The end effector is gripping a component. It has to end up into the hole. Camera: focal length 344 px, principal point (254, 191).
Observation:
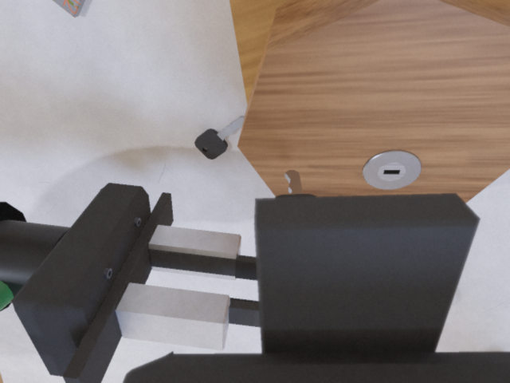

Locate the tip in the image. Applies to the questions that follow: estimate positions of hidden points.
(291, 172)
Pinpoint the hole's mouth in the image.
(391, 172)
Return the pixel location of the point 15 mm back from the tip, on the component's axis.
(293, 187)
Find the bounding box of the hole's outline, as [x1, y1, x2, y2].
[383, 169, 400, 174]
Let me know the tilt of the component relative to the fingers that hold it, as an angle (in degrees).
0.0
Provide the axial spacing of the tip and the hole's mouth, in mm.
6.8
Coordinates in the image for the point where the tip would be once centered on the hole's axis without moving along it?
(393, 182)
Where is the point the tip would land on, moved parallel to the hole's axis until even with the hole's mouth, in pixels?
(292, 162)
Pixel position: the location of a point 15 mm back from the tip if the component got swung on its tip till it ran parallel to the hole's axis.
(289, 195)
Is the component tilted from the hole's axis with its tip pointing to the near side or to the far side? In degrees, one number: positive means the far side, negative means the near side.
18.6
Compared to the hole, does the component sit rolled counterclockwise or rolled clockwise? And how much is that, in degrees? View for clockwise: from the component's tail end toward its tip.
3.1° clockwise
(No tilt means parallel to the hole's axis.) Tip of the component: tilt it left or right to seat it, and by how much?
Right by 9.9°
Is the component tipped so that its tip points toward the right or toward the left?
Its tip points toward the left.
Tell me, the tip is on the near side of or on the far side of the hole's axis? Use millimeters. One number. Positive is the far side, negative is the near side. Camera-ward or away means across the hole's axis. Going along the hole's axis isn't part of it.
-10.2
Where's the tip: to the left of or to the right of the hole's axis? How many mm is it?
47.6 mm left
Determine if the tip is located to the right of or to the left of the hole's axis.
Left
